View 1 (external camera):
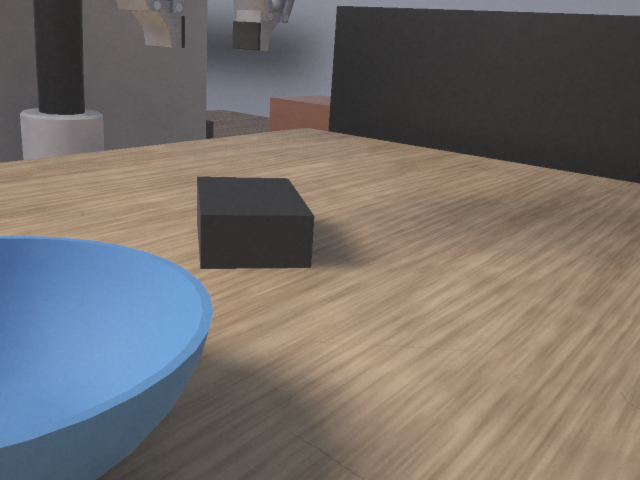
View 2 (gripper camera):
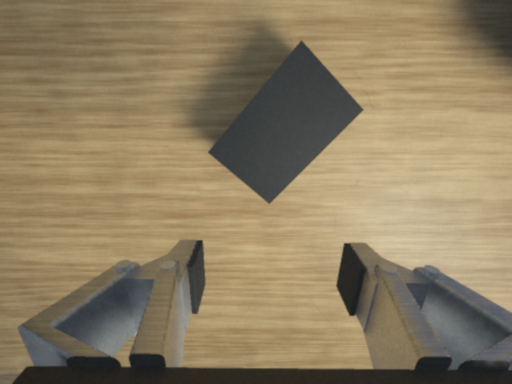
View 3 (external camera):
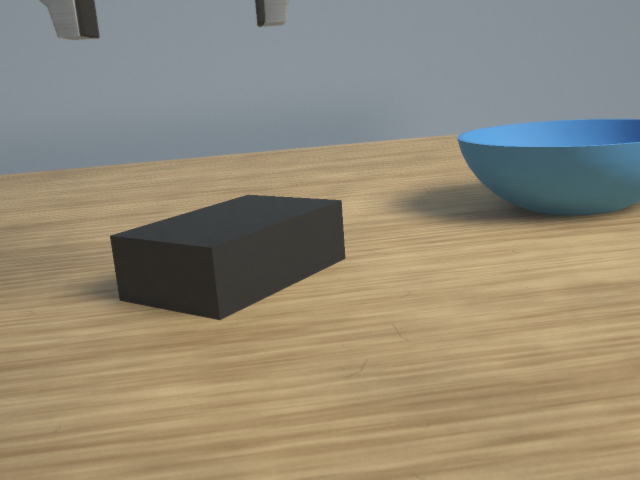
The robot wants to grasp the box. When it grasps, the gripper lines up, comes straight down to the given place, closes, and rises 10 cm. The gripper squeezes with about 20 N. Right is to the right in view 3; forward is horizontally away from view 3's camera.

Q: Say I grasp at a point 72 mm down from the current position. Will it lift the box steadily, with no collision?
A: No
